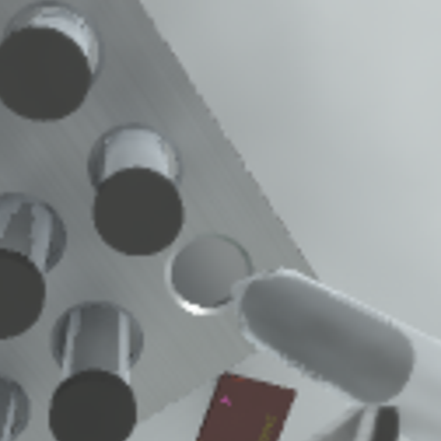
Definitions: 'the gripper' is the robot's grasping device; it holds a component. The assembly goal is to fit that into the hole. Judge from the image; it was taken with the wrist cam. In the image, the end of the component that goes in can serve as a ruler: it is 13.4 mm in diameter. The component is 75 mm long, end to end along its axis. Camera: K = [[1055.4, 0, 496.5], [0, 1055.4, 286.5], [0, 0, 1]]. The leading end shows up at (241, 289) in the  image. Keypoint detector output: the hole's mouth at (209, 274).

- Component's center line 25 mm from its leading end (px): (319, 332)
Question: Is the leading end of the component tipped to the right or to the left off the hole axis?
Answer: Left
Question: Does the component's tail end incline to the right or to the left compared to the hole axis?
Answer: Right
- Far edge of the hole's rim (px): (219, 307)
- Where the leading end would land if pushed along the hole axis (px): (209, 192)
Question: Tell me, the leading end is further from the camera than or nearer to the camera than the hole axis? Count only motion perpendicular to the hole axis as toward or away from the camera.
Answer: Nearer
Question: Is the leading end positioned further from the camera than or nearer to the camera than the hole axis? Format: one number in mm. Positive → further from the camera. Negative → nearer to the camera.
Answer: -19.0
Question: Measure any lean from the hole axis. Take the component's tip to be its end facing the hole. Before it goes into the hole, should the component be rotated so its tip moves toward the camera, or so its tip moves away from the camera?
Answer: It should be rotated so its tip moves away from the camera.
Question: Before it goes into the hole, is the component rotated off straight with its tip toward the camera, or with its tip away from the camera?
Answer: It's rotated with its tip toward the camera.
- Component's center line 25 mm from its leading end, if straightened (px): (258, 342)
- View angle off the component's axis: 31°
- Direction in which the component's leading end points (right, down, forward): [-0.64, -0.25, 0.72]
